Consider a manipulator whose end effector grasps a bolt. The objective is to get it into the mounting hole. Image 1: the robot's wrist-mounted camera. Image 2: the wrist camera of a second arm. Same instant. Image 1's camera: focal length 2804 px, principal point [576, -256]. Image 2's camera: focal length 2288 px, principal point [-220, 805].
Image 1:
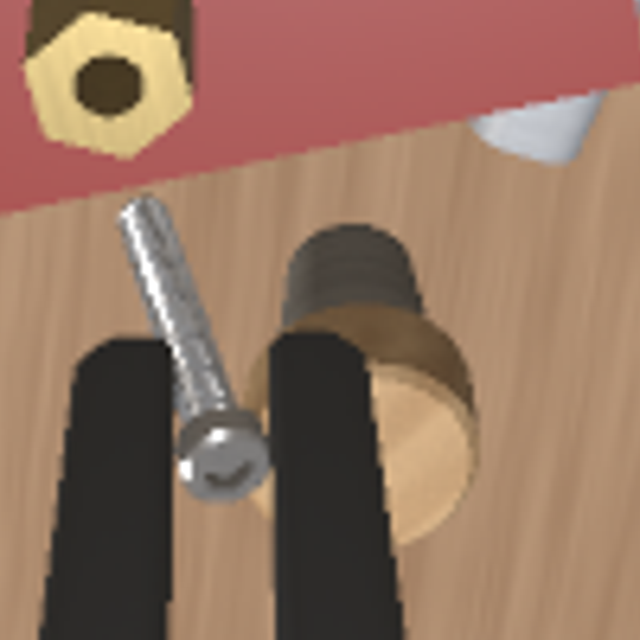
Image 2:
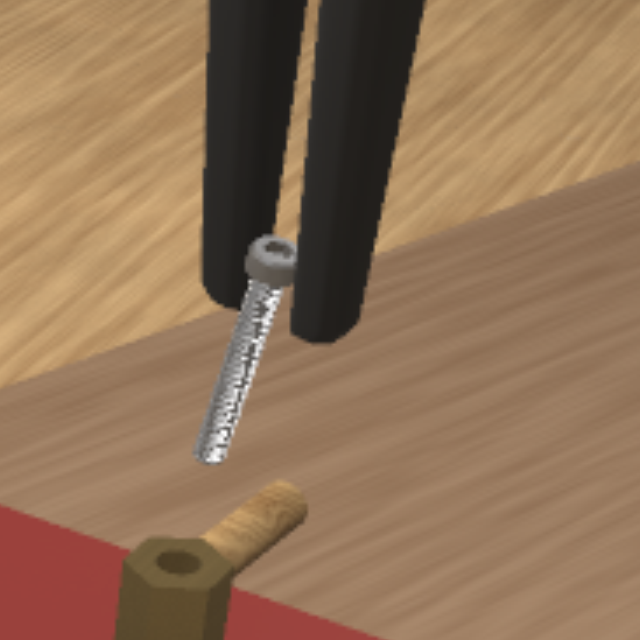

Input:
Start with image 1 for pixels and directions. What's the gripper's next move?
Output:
Tilt the bolt's rear end 12 degrees left, pivoting on its leading end. Shift the bolt 2.4 mm left and 0.7 mm toward the camera. Then guide it straight in.
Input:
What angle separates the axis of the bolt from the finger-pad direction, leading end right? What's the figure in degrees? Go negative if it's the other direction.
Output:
-12
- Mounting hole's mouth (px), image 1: [108, 86]
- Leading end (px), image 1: [143, 216]
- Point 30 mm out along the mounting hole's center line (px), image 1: [87, 397]
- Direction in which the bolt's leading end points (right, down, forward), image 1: [-0.32, -0.42, 0.85]
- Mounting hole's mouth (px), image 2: [178, 562]
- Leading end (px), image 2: [208, 456]
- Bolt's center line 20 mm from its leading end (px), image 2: [271, 271]
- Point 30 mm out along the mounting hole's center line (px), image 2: [216, 267]
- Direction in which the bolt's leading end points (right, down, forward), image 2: [-0.13, 0.67, 0.73]
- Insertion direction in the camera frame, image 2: [0.00, 0.79, 0.61]
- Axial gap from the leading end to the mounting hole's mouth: 12.7 mm
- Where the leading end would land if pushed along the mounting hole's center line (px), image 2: [192, 575]
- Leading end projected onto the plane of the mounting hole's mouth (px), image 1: [148, 97]
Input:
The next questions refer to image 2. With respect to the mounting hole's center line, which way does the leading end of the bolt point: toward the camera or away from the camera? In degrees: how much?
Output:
Away, 8 degrees
